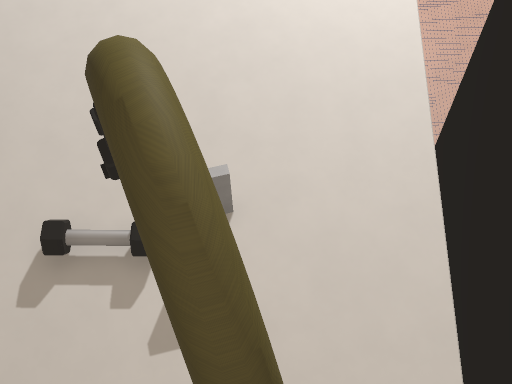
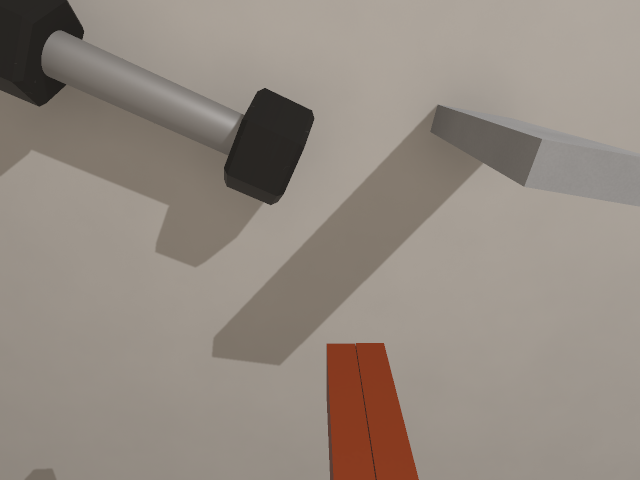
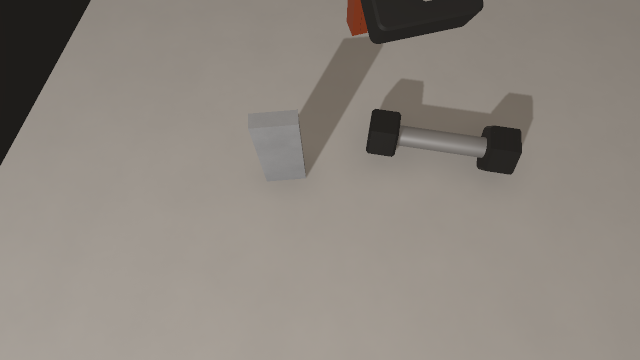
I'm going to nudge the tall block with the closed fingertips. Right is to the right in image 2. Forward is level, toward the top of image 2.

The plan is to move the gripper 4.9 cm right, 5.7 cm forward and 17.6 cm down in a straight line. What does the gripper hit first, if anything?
The tall block
